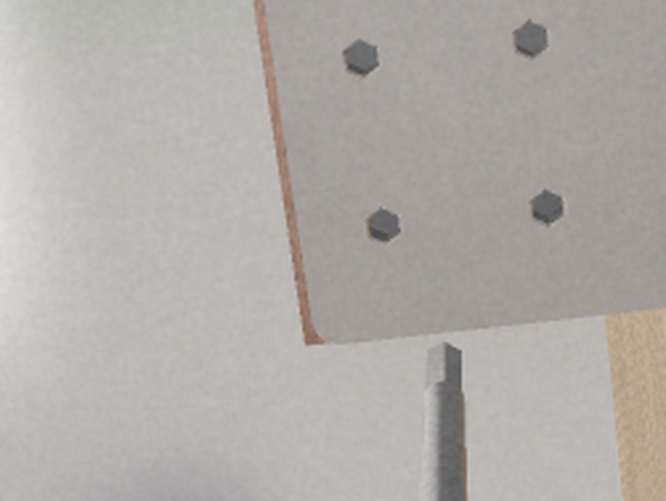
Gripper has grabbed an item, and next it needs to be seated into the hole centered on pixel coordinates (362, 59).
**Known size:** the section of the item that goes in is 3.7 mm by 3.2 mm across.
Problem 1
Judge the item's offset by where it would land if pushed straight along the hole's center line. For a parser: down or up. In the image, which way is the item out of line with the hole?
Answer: down

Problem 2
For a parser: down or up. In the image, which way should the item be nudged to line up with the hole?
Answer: up

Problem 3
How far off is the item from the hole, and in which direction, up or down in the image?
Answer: 15.8 mm down

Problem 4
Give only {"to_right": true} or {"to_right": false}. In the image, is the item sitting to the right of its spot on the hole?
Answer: {"to_right": true}

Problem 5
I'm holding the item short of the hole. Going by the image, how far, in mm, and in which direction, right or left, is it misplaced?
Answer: 9.0 mm, right

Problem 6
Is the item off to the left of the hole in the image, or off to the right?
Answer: It's off to the right.
